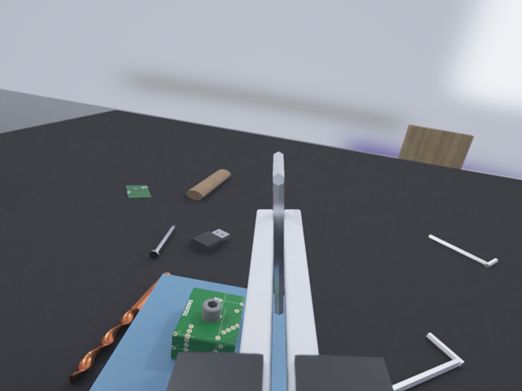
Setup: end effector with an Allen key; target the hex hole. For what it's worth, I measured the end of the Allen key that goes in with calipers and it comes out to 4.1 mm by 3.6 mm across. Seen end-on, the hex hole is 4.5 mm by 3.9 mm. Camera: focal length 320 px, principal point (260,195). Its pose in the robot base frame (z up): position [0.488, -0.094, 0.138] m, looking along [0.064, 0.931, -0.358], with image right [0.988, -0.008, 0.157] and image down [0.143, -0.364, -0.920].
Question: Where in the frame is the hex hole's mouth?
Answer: (212,304)
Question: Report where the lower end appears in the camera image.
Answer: (278,311)
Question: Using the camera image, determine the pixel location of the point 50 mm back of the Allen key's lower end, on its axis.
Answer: (278,200)
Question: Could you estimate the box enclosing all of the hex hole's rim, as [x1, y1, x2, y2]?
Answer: [207, 300, 217, 307]
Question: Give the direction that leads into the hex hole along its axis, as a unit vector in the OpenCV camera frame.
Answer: [-0.16, 0.92, 0.36]
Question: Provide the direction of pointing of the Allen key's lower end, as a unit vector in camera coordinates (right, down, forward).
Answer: [0.03, 0.90, 0.43]
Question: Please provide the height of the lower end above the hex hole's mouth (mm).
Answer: 2.0 mm
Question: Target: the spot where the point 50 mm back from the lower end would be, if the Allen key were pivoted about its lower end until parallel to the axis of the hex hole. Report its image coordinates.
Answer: (304,197)
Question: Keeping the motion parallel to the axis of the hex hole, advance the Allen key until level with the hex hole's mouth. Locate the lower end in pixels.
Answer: (278,315)
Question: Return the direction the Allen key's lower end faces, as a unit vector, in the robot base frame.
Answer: [0.18, 0.07, -0.98]
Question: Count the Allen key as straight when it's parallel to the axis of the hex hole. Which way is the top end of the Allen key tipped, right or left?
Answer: It's tipped left.
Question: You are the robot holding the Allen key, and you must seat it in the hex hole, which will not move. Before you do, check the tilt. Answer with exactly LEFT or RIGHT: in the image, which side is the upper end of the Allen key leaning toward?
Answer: LEFT
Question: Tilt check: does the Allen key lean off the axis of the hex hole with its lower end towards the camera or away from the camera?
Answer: away
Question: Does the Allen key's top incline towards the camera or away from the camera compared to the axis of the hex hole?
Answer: towards
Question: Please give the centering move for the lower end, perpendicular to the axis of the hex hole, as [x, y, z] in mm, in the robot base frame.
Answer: [-26.7, 2.0, 0.0]
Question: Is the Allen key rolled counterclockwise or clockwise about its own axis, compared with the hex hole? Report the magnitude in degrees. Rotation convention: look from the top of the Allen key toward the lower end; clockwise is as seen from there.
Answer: Unclear from this view: probably between 12 deg clockwise and 21 deg counterclockwise. I'd look again from closer, or from another side.
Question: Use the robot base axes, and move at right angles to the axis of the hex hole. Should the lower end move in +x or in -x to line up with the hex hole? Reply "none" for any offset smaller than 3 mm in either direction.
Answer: -x
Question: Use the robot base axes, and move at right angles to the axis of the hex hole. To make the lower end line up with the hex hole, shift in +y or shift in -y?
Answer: +y
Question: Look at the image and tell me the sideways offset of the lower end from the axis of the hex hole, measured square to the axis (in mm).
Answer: 26.8 mm
